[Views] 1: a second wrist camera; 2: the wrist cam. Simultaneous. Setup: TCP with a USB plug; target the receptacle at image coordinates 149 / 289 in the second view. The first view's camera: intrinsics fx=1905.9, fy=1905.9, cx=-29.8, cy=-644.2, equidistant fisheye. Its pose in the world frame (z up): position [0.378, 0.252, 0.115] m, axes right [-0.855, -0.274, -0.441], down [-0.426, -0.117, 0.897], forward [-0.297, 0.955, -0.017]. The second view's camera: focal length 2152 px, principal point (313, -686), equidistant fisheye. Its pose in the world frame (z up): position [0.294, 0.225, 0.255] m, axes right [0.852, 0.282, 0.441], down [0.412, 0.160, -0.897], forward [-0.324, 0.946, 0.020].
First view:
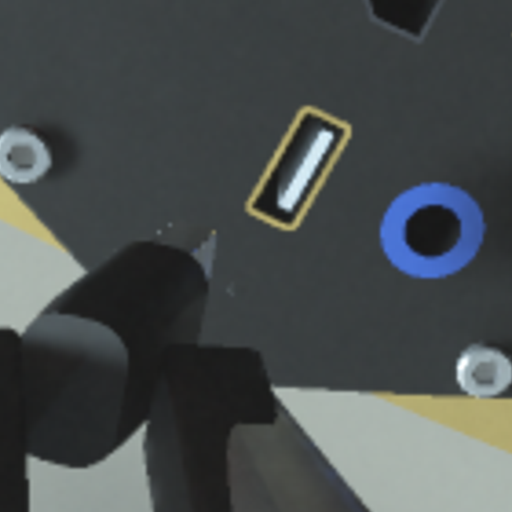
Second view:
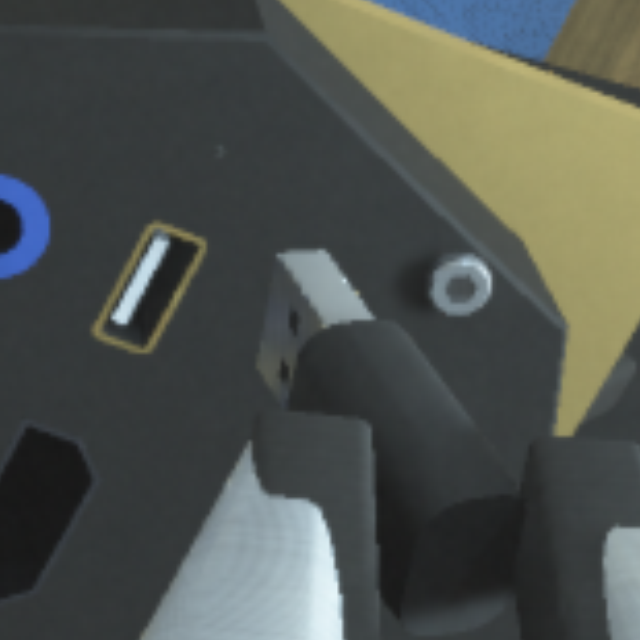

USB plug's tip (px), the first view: (186, 280)
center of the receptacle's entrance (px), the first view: (298, 169)
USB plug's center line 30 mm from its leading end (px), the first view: (89, 371)
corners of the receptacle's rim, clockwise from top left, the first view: (306, 110), (346, 129), (290, 226), (250, 207)
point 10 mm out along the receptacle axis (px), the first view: (299, 201)
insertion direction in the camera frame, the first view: [0.16, 0.09, 0.98]
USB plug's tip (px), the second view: (290, 308)
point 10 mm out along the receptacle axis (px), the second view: (158, 341)
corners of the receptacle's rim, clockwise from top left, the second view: (154, 227), (201, 245), (144, 349), (98, 332)
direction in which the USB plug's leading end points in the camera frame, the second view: [-0.36, -0.15, 0.92]
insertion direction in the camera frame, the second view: [-0.15, -0.05, 0.99]
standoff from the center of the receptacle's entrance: 16 mm
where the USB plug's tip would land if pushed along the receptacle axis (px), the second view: (265, 223)
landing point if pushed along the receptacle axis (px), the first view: (193, 223)
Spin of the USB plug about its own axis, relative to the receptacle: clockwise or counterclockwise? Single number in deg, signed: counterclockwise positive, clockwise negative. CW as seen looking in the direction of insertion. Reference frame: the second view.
19
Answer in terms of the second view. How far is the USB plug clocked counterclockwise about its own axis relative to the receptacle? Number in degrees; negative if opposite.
19
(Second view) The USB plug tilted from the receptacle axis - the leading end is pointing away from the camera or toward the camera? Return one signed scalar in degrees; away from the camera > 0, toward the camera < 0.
-8
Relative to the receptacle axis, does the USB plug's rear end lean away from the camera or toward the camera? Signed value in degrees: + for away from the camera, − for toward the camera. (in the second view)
8
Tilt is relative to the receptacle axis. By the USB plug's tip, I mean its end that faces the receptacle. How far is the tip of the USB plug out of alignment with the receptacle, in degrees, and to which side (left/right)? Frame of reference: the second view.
11 degrees, left
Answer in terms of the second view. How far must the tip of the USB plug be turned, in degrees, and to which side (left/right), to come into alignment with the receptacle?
11 degrees, right
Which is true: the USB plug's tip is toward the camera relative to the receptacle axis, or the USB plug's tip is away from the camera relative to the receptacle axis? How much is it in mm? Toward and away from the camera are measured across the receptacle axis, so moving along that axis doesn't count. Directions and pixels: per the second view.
toward, 4 mm
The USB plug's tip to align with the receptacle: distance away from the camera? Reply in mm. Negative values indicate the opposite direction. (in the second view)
4
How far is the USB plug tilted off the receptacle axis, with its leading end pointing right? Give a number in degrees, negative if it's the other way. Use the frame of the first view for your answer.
13
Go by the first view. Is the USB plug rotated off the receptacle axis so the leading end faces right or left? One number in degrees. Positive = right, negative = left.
13
